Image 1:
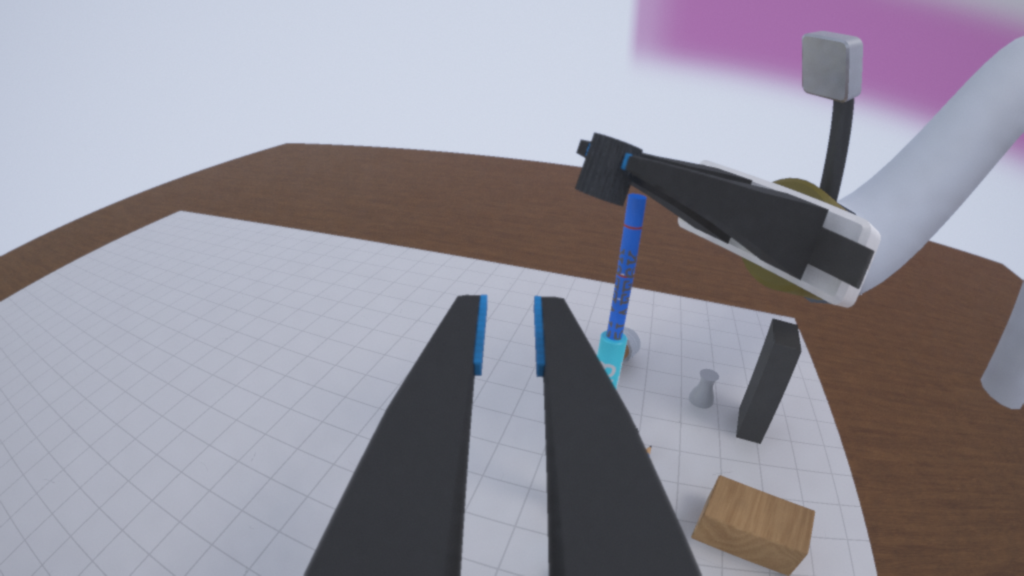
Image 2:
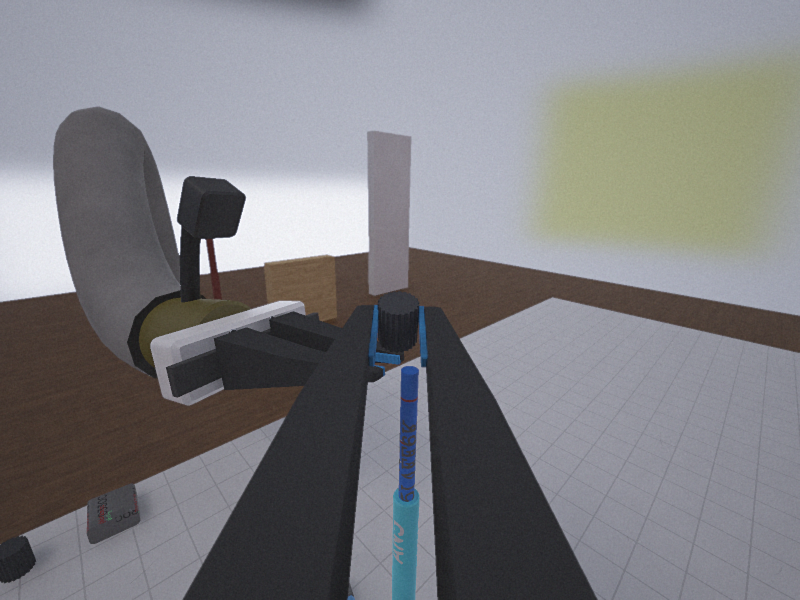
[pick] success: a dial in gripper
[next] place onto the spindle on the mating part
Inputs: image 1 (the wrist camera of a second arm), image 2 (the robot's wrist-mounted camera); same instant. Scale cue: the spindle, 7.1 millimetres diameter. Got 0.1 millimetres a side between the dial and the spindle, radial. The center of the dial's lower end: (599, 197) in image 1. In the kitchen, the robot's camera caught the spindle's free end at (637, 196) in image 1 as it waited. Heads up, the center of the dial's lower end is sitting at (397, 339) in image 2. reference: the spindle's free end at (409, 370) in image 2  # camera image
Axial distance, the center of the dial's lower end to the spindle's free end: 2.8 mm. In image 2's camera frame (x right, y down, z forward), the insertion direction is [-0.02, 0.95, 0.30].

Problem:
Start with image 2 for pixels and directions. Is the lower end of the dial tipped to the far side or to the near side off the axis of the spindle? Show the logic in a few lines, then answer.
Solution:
Lower end at (397, 339)
20 mm back along its center line: (398, 303)
If it were straight, that would be at (398, 297)
The difference has a component of 4.1 px to the near side
At about 0.7 px/mm, that's 4.1 / 0.7 = 5.9 mm
Its tail end leans asin(5.9 / 20) = 17° that way, so its lower end points to the far side
So: far side

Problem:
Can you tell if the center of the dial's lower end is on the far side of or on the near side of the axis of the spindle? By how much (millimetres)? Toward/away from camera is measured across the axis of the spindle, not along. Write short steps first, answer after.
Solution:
Image 2: lower end at (397, 339), spindle at (409, 370)
Image 1: lower end at (599, 197), spindle at (637, 196)
Let g be the gap along the axis, d the offset away from image 2's camera, and s the offset to the right in image 2
s ≈ -5.4 mm
In image 2 it looks 13.6 mm out along the axis: 0.88 g + 0.48 d + 0.01 s = 13.6
In image 1 it looks -13.0 mm across the axis (right is positive): -0.72 d - 0.69 s = -13.0
Solving: g = 2.8 mm, d = 23.2 mm
So: far side, 23.2 mm
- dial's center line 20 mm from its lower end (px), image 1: (618, 142)
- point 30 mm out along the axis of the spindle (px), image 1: (647, 119)
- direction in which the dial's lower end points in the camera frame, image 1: [-0.31, 0.90, 0.30]
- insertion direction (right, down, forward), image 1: [-0.05, 0.89, 0.46]
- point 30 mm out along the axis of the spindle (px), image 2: (411, 297)
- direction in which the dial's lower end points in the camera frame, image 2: [-0.02, 0.82, 0.57]
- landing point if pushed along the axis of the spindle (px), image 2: (397, 344)
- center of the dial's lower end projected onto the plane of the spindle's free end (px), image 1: (598, 204)

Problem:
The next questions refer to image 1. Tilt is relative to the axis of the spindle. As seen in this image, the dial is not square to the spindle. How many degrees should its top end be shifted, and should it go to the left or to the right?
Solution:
12 degrees, to the left

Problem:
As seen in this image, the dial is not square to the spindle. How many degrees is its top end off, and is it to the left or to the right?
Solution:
12 degrees, to the right
